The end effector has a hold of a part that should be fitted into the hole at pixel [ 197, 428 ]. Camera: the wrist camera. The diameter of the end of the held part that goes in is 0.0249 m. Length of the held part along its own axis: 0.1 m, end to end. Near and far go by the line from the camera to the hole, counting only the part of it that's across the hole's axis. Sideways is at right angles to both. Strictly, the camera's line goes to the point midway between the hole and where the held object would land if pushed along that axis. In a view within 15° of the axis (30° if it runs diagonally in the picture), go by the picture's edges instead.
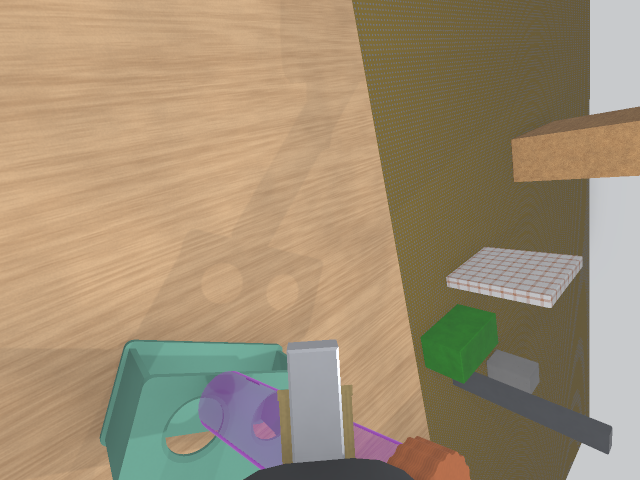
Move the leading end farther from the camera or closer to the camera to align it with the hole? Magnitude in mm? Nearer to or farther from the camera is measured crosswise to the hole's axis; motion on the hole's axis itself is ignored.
Farther, 6.5 mm
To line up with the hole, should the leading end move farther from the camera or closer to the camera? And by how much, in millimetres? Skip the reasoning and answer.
Farther, 6.5 mm
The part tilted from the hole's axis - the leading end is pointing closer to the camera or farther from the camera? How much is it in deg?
Farther, 3 degrees
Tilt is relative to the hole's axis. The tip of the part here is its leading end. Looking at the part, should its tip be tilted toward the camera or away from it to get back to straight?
toward
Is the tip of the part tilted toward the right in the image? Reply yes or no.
no
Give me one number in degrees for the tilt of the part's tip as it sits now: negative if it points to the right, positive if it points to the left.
+10°
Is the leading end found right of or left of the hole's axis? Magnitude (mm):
Right, 14.8 mm
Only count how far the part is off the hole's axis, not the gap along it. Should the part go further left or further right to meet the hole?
left
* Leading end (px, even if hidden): (224, 399)
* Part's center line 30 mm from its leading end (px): (264, 422)
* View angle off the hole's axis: 37 degrees
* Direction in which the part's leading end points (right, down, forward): [-0.71, 0.05, 0.70]
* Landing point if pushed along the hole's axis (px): (219, 393)
